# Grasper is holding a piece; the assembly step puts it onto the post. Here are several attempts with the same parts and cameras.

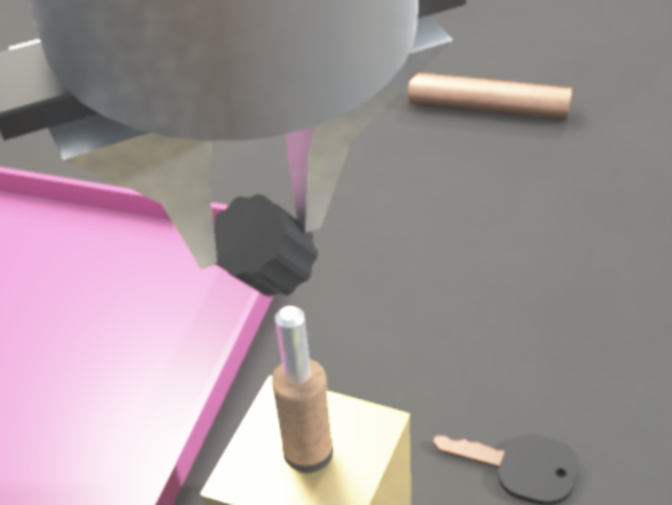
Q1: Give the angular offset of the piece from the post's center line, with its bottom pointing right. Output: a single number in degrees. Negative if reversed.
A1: 24
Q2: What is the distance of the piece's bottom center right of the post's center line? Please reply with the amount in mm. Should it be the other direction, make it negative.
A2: 0
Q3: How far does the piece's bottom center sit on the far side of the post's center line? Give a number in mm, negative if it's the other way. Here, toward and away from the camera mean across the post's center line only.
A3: -2
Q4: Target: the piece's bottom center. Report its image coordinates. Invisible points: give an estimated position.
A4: (280, 258)

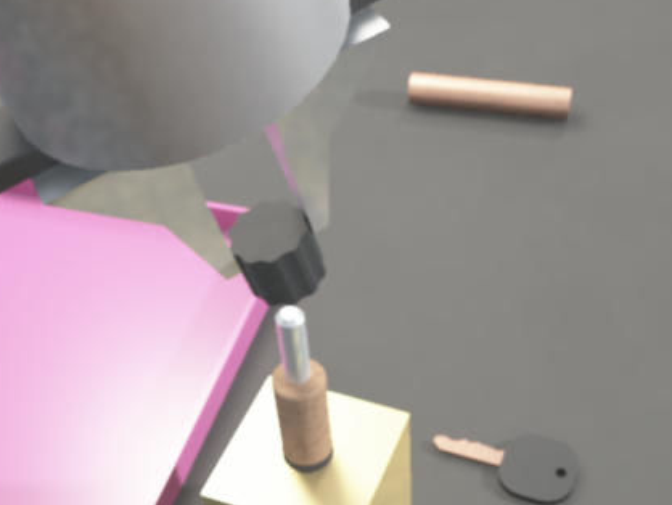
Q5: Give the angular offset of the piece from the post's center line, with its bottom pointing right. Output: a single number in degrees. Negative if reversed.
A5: 12
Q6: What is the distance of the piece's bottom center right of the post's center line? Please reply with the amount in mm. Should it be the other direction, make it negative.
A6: 1
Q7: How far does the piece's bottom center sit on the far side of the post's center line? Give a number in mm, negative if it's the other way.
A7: 1
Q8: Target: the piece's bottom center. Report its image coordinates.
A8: (287, 275)

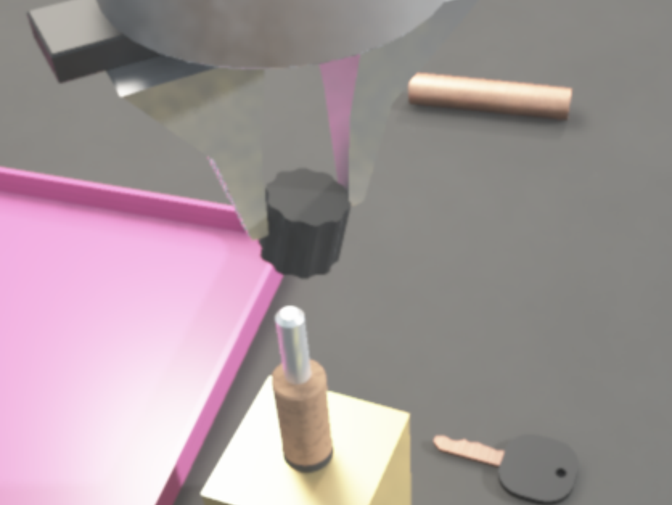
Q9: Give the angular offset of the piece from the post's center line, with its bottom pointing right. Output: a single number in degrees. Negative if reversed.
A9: -12
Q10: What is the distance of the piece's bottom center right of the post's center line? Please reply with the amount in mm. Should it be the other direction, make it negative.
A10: 4
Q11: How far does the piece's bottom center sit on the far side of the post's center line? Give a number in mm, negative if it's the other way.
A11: -2
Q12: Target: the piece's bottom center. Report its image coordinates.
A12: (298, 249)

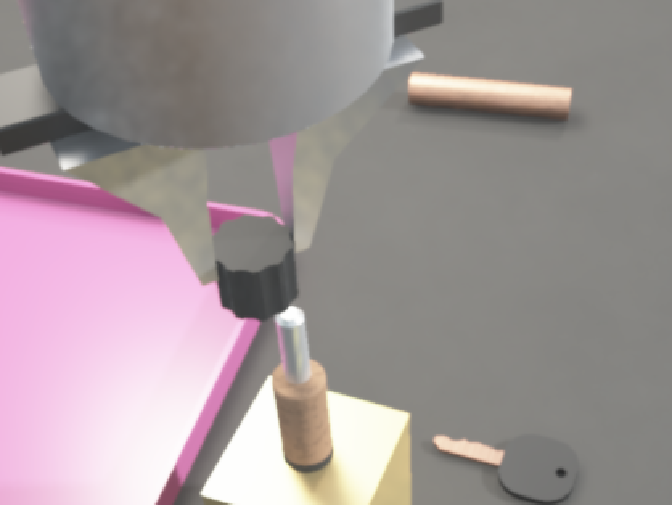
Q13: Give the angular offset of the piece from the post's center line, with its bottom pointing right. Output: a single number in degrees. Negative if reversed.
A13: 0
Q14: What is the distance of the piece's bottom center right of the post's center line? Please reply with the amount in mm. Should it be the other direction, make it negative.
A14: -6
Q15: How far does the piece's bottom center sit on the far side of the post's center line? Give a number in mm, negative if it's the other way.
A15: -2
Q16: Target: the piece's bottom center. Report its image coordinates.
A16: (258, 291)

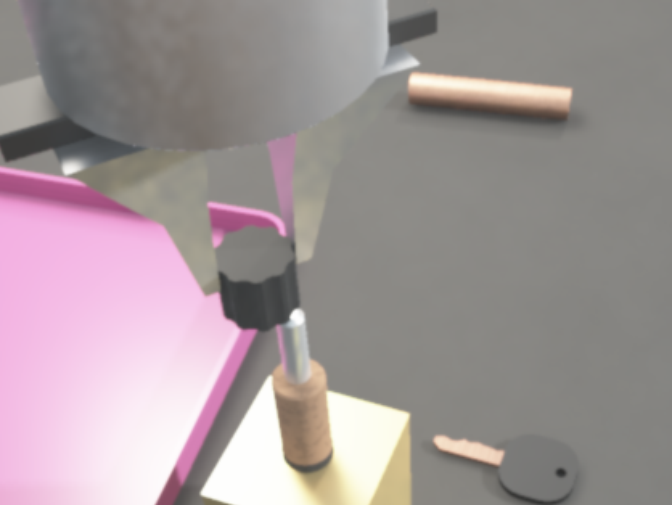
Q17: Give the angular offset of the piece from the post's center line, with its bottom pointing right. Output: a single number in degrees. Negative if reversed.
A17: 0
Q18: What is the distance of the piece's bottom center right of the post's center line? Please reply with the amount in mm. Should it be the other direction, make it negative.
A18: -6
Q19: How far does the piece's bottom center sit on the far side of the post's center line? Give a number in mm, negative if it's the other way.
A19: -2
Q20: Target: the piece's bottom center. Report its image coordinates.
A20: (260, 302)

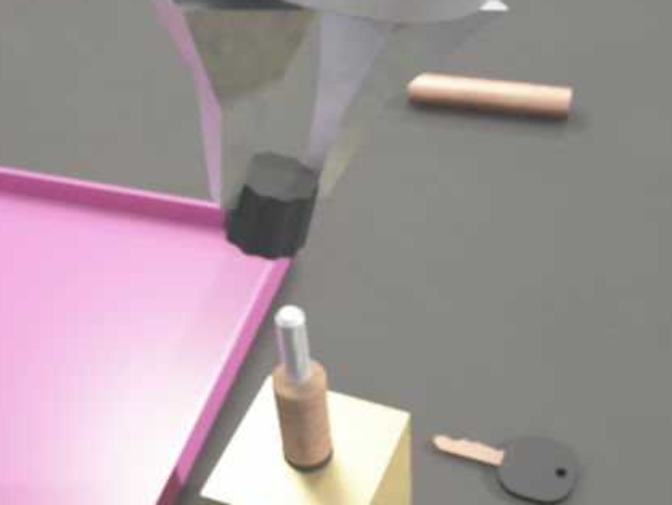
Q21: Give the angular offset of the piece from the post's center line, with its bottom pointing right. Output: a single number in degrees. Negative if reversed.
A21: -17
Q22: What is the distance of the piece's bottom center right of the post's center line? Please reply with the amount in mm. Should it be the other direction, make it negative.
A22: -3
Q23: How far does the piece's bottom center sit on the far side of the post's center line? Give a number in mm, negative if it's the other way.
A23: 1
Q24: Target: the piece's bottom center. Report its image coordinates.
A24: (264, 235)

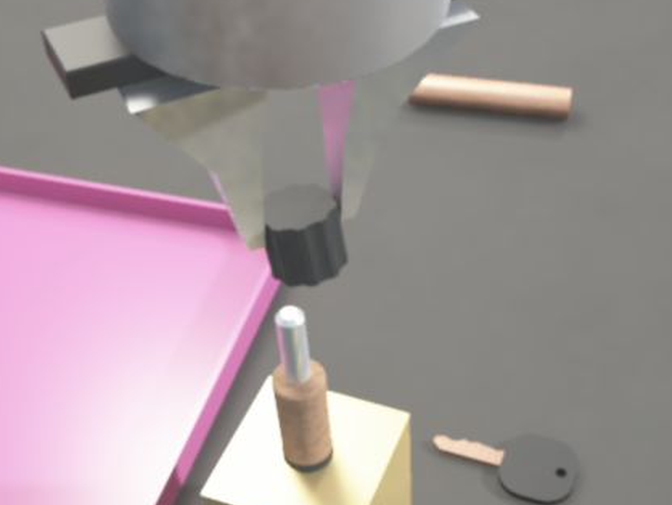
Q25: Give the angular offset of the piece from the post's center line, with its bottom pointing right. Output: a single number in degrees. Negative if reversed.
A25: 6
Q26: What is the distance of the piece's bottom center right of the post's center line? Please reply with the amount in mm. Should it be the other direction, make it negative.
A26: 6
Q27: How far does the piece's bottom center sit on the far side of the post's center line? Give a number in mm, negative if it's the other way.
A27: 3
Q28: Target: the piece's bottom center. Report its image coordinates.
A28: (309, 262)

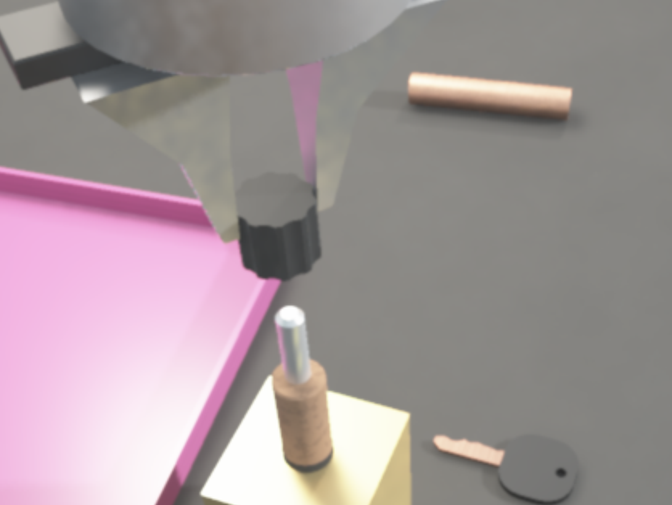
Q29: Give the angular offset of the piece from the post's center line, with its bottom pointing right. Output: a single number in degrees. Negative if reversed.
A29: 0
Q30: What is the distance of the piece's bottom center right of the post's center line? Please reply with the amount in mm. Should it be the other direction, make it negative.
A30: 0
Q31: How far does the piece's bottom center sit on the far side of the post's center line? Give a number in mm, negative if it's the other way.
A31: 0
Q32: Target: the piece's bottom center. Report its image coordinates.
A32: (280, 252)
